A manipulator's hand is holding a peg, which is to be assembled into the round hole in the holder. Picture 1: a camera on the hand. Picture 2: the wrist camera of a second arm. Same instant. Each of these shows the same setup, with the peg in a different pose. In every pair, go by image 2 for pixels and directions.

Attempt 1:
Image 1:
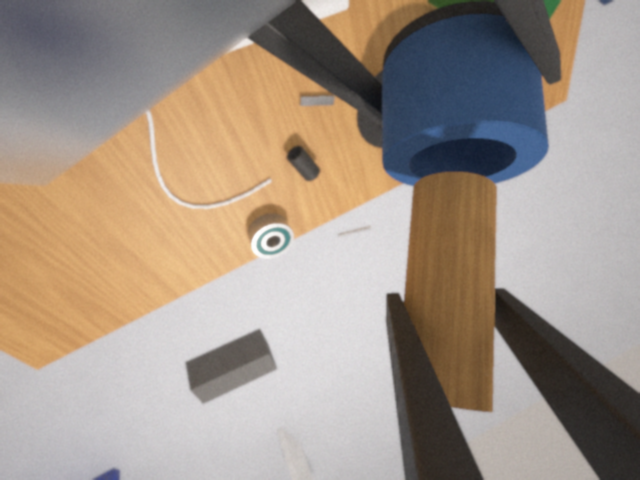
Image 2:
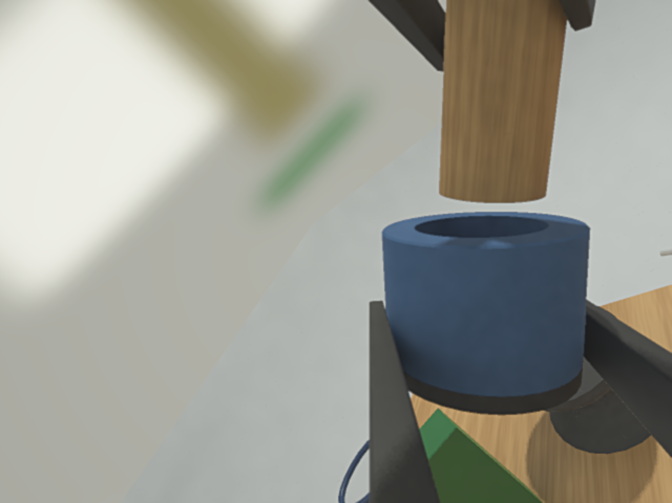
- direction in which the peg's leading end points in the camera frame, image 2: [0.04, 0.95, 0.32]

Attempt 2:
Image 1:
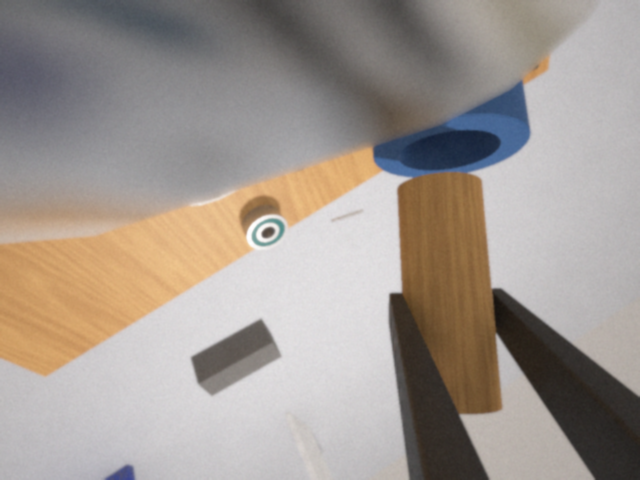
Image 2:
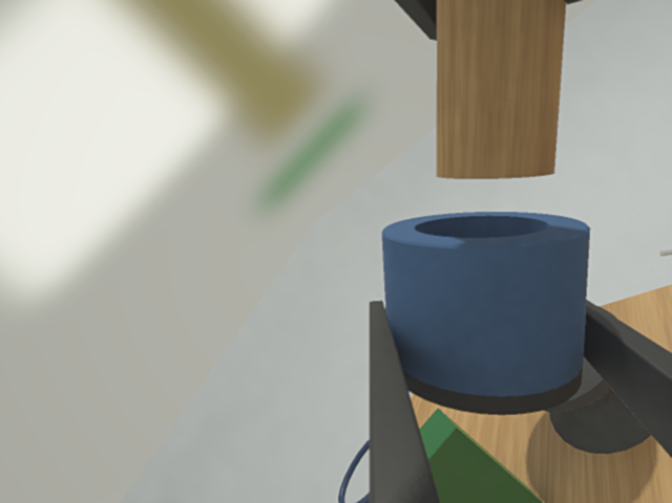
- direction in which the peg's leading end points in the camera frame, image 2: [0.05, 0.97, 0.24]
